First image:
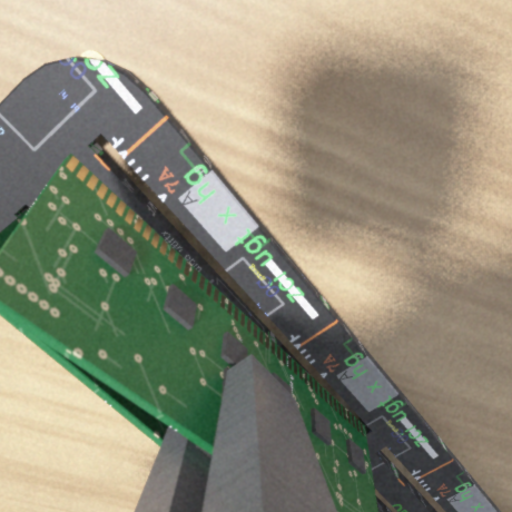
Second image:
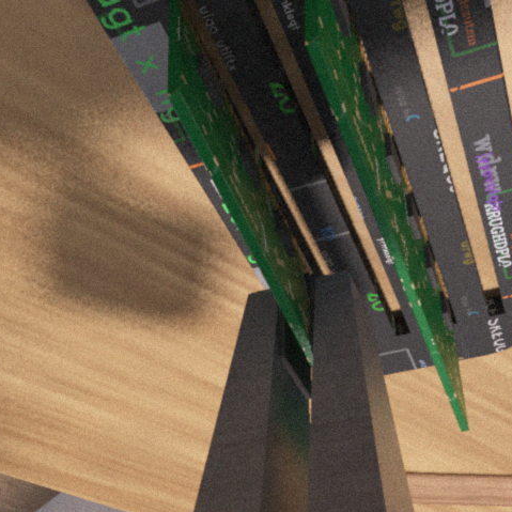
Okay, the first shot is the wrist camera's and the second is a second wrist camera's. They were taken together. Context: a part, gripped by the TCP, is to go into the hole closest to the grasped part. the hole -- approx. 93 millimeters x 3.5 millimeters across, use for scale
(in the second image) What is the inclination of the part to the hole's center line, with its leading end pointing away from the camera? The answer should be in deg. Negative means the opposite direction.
+12

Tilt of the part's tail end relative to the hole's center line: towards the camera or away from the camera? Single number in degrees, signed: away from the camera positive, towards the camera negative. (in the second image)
-12

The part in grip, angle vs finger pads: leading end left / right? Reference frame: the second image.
left

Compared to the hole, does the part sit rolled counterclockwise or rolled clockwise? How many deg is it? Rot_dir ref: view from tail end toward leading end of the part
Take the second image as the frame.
0 deg

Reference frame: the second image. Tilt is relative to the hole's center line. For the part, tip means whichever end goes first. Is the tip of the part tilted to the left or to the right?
The tip is tilted to the left.

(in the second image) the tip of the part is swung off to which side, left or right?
left

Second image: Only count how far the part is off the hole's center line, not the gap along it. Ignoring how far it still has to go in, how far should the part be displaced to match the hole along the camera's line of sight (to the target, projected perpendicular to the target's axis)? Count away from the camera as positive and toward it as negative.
-1.7 mm

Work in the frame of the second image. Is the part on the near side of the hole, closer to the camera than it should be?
No

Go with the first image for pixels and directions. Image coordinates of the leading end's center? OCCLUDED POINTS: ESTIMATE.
[247, 321]

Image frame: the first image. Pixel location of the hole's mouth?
[252, 311]

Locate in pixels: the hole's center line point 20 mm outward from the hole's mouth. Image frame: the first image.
[255, 364]

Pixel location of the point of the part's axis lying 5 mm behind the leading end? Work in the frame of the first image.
[246, 338]

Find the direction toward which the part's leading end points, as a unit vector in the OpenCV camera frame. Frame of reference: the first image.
[0.04, -0.66, 0.75]

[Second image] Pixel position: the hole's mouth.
[286, 203]

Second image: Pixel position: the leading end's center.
[289, 236]

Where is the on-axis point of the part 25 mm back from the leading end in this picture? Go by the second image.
[307, 326]

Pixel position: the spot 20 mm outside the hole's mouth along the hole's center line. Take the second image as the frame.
[284, 286]

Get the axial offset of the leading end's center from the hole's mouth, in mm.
6.7 mm

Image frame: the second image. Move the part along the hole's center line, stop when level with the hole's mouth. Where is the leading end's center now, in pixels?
[289, 210]

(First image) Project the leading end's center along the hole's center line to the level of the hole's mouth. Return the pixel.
[247, 305]
